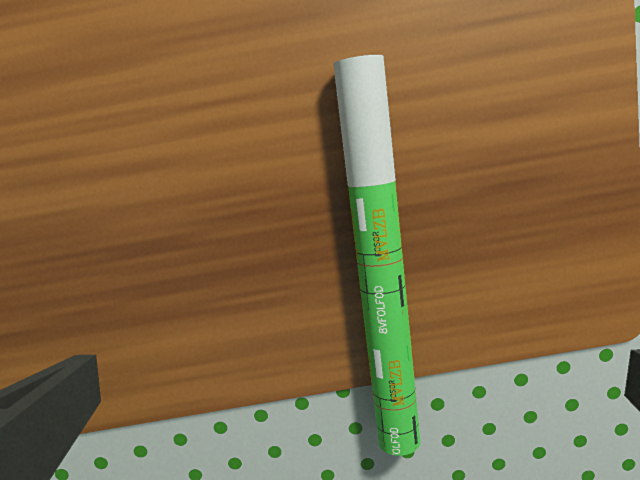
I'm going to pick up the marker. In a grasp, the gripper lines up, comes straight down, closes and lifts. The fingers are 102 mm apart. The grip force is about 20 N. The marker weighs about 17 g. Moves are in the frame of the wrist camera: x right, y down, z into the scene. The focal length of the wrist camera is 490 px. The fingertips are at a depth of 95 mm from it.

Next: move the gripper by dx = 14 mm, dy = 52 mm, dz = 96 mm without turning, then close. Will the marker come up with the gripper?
Yes.
